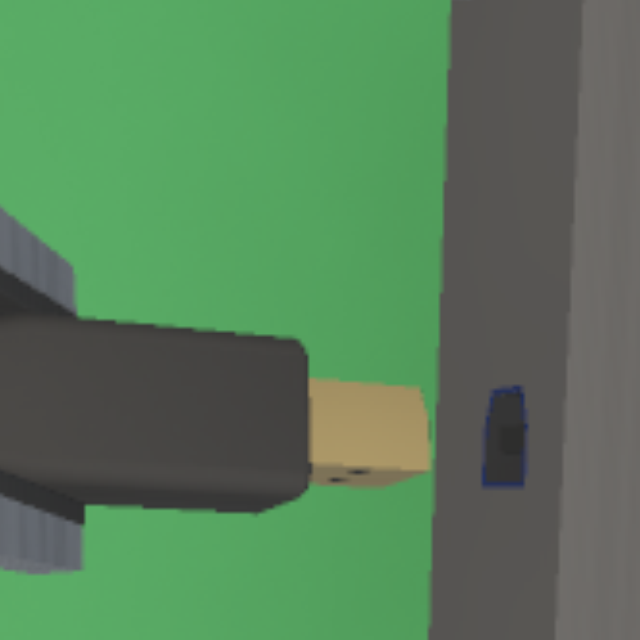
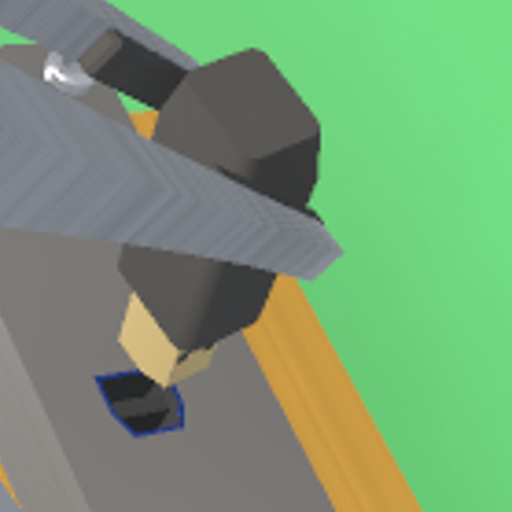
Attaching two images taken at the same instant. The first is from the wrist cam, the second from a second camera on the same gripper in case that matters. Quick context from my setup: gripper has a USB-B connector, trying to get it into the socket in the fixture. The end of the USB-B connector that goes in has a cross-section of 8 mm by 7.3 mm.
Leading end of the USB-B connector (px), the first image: (405, 437)
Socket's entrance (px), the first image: (505, 437)
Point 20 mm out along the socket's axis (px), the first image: (283, 432)
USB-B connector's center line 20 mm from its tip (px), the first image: (193, 422)
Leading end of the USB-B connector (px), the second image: (167, 352)
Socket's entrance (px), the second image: (144, 401)
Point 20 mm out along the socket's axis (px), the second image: (207, 293)
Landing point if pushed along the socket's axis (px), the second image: (139, 400)
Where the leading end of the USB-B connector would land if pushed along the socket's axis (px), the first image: (507, 440)
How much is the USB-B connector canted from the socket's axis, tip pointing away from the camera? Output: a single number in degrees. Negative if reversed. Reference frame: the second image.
10
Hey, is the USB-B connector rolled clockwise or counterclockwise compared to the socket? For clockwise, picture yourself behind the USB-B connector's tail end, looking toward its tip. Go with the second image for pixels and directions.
Counterclockwise
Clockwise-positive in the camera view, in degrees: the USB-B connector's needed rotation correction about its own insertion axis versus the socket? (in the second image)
10°
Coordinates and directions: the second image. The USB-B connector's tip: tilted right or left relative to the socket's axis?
Right
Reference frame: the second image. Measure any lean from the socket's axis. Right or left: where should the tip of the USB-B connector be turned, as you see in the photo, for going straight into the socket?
left
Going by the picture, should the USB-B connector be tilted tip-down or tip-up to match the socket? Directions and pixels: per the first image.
tip-up
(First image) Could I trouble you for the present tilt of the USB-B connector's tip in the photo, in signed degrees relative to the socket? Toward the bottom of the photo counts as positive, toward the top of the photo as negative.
+2°
